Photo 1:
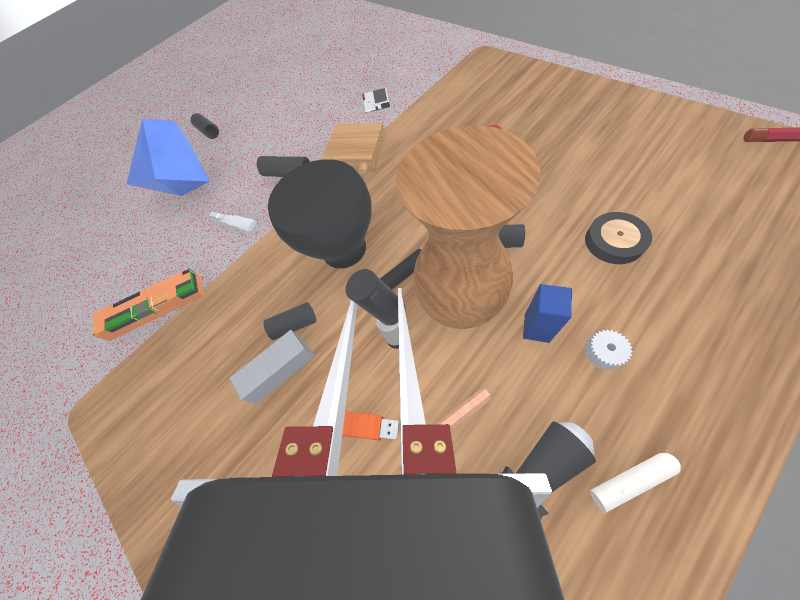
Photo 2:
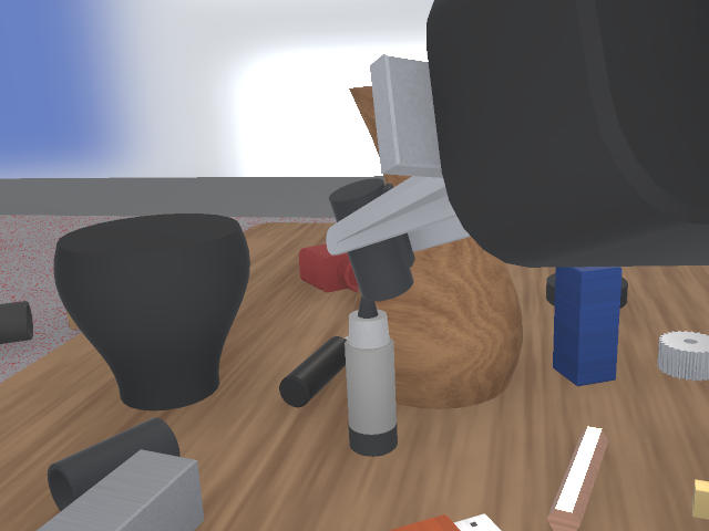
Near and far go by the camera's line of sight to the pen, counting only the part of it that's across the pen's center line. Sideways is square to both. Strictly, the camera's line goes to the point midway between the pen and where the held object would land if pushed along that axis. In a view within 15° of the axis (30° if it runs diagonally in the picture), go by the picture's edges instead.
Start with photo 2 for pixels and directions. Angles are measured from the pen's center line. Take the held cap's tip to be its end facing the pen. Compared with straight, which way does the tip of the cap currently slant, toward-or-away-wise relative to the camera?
Away from the camera
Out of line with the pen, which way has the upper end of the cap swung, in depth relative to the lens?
Toward the lens
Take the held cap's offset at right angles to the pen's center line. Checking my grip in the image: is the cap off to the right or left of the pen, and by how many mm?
Right, 7.3 mm
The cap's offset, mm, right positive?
7.3 mm
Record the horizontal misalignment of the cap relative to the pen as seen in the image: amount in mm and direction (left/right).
7.3 mm right
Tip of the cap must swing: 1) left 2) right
1
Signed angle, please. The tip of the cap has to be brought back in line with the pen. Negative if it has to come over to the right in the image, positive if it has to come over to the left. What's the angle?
15°
